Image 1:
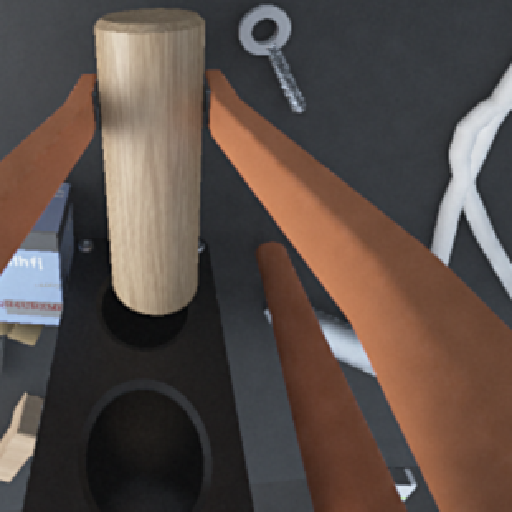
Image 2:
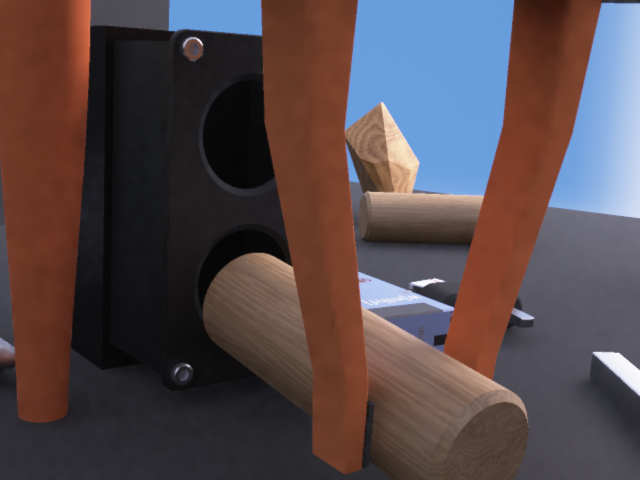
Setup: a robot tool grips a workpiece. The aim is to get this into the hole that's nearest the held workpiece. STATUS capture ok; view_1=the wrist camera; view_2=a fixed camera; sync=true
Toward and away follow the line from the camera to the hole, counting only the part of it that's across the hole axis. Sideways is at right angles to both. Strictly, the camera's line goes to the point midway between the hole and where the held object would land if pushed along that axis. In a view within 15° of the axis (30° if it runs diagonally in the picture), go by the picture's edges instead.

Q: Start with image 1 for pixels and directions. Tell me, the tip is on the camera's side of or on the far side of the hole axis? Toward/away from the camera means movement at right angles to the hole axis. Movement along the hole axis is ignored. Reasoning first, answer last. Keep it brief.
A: Image 1: tip at [154, 282], hole at [144, 301]
Image 2: tip at [245, 299], hole at [246, 282]
Let g be the gap along the axis, d the offset away from image 1's camera, and s the offset to the right in image 1
s ≈ 4.1 mm
In image 1 it looks 6.4 mm out along the axis: 0.57 g + 0.82 d - 0.02 s = 6.4
In image 2 it looks 5.1 mm across the axis (down is positive): 0.91 d + 0.42 s = 5.1
Solving: g = 6.0 mm, d = 3.7 mm
Final answer: far side
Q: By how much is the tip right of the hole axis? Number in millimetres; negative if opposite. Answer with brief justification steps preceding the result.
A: Tip at [154, 282], hole at [144, 301]
Gap along the axis ≈ 5.9 mm
Pushed straight in, it lands at [155, 292]
Its miss has a component of 10.7 px right
Scale that way ≈ 2.6 px/mm
Offset = 10.7 / 2.6 = 4.1 mm
Final answer: +4.1
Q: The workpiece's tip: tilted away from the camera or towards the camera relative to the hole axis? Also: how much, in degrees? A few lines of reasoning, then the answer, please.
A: If it were straight, the workpiece would be seen about 37° from end-on
It's seen about 44° from end-on
Its rear end leans 44 - 37 = 7° away from the camera, so its tip points towards the camera
Final answer: towards, 7°
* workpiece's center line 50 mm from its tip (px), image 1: [152, 168]
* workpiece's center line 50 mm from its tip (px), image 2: [345, 366]
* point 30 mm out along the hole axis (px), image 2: [302, 305]
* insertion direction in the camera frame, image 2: [-0.60, -0.18, 0.78]
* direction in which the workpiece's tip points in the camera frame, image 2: [-0.59, -0.30, 0.75]
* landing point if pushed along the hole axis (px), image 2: [234, 295]
